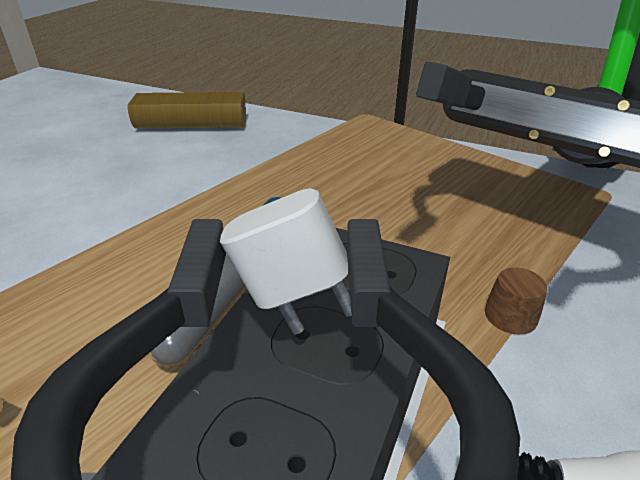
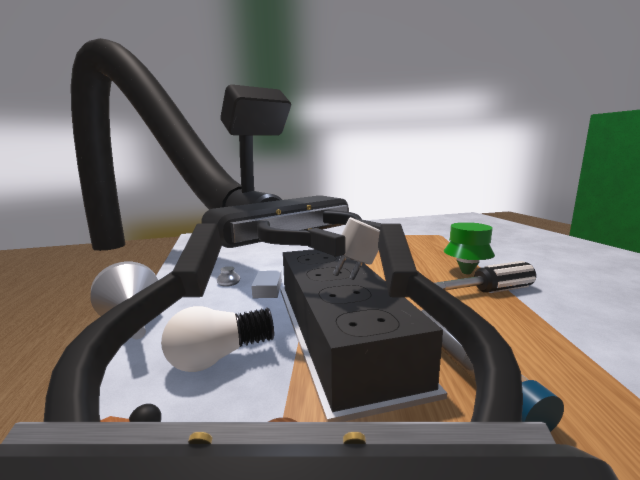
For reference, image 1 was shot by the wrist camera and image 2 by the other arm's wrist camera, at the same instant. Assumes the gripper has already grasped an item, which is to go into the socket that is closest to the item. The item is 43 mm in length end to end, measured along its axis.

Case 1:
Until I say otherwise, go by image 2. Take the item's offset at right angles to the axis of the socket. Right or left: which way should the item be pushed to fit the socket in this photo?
It should be pushed to the right.

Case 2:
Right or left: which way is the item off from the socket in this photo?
It's off to the left.

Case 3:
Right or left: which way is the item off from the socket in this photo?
It's off to the left.

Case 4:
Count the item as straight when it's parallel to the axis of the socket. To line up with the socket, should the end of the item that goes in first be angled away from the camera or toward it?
away

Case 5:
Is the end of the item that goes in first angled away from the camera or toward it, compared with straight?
toward

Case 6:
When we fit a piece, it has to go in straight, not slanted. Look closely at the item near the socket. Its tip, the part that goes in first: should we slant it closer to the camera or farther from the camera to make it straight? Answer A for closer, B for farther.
B

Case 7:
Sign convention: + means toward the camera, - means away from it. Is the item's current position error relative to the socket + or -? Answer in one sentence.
The error is -.

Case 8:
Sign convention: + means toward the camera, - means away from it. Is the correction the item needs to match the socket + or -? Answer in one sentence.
The correction is +.

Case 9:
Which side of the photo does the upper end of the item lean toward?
The right.

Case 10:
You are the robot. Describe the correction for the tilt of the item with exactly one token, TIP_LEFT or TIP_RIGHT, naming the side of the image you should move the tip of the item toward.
TIP_RIGHT

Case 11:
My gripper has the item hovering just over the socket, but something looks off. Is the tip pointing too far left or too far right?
Too far left.
